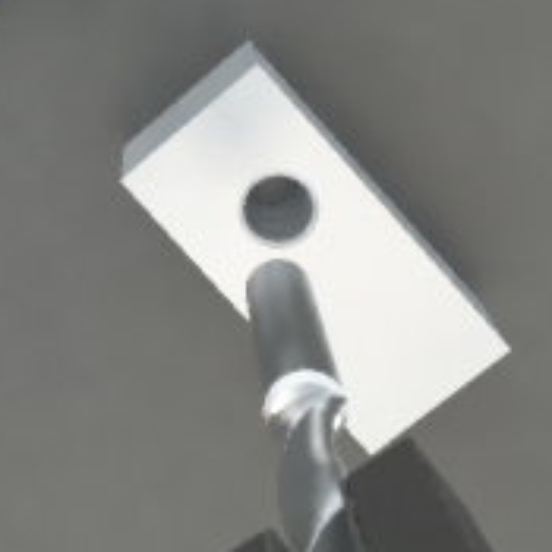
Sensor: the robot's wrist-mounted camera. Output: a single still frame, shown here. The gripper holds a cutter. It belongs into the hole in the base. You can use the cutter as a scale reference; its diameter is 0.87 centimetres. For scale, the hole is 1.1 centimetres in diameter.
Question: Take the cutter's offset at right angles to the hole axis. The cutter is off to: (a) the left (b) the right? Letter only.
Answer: a

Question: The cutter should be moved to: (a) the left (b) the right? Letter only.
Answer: b

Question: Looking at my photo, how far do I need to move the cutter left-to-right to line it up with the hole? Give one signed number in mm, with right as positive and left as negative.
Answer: +3 mm
